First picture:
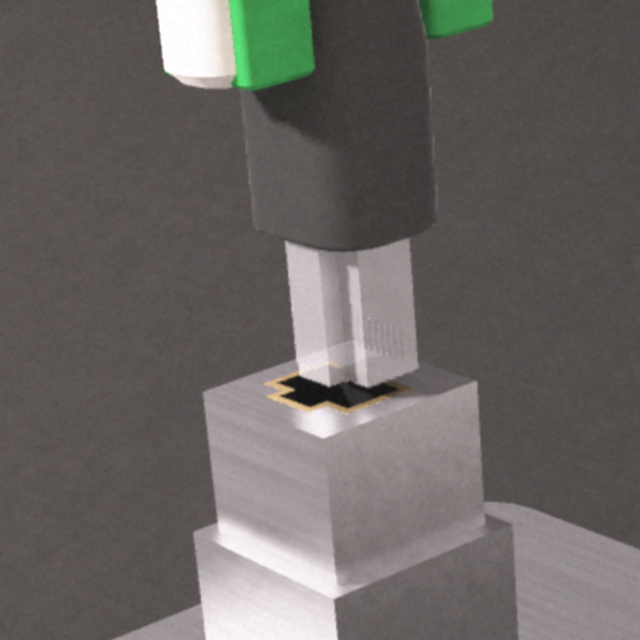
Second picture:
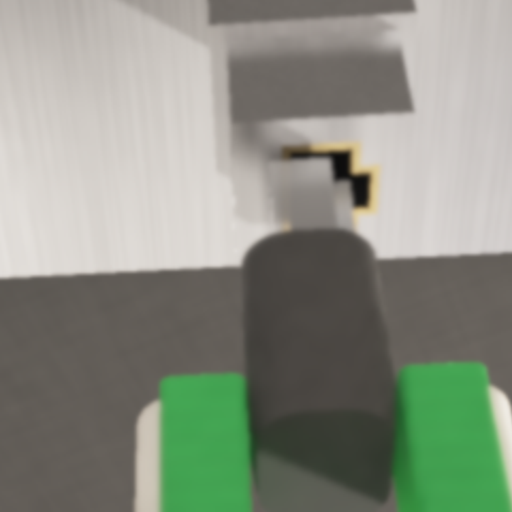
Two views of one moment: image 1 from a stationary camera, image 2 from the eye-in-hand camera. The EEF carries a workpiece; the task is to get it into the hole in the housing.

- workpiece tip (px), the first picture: (356, 367)
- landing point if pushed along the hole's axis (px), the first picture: (357, 379)
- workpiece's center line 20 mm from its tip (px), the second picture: (311, 325)
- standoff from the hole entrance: 1.3 mm
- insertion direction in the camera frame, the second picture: [0.01, -0.75, 0.66]
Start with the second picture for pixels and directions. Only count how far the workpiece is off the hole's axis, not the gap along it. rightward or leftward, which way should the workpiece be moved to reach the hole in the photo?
rightward
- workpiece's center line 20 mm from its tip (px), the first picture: (341, 177)
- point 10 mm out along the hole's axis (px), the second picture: (327, 251)
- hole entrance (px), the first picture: (337, 386)
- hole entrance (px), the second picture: (320, 192)
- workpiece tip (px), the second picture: (298, 200)
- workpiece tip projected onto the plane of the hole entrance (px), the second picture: (298, 192)
